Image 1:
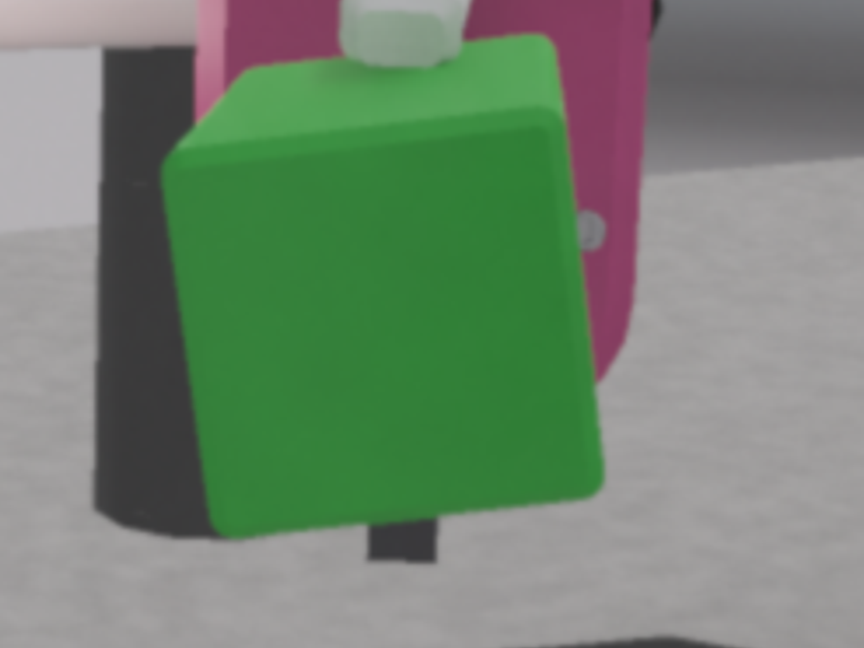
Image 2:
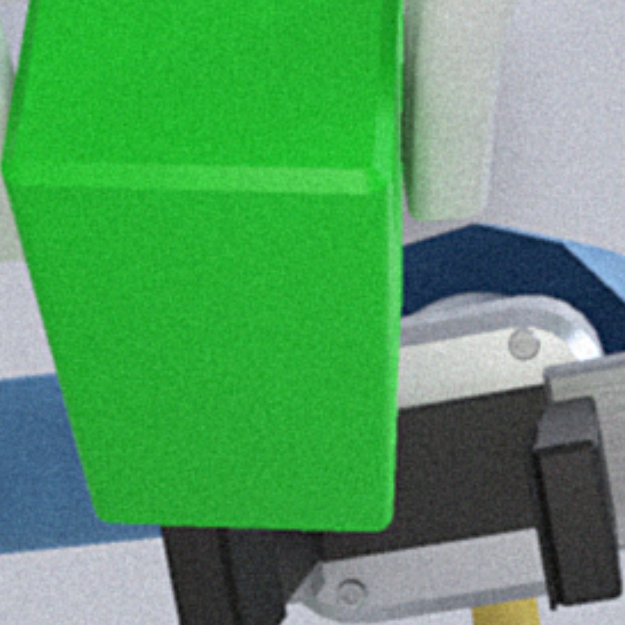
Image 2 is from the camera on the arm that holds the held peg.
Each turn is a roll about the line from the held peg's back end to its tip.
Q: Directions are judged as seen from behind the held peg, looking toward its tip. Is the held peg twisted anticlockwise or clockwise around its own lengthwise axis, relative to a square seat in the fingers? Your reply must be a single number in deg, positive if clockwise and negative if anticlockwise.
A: 9
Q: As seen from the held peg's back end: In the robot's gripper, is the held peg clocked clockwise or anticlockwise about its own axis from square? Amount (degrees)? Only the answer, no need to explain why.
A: 9° clockwise
